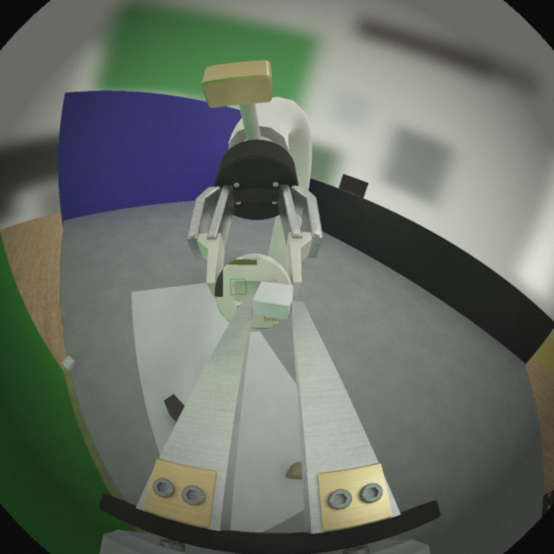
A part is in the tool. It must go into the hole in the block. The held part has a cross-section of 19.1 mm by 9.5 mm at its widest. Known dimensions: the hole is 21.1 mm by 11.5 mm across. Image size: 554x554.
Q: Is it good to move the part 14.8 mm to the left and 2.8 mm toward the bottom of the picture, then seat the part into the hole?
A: No. Tilt the part's back end 12° to the right and 19° toward the top of the picture, pivoting on its leading end. Roll it 3° anticlockwise, as seen from its back end. Then make that move, and slide it straight in.
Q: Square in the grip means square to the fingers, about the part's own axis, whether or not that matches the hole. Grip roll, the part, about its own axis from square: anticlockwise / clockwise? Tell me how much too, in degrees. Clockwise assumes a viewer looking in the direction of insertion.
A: clockwise, 3°
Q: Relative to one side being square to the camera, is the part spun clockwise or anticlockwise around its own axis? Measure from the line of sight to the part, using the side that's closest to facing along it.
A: anticlockwise
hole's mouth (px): (251, 293)
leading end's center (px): (276, 290)
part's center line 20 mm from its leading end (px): (270, 310)
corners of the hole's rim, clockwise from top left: (234, 283), (269, 284), (269, 303), (234, 302)
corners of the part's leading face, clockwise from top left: (261, 280), (293, 285), (292, 299), (260, 294)
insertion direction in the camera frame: [-0.04, -0.15, 0.99]
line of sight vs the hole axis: 14°
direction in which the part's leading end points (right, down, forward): [0.17, -0.46, 0.87]
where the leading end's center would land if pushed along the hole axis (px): (276, 288)
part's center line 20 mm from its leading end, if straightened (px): (278, 298)
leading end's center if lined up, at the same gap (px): (251, 294)
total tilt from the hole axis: 23°
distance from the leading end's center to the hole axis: 15.1 mm
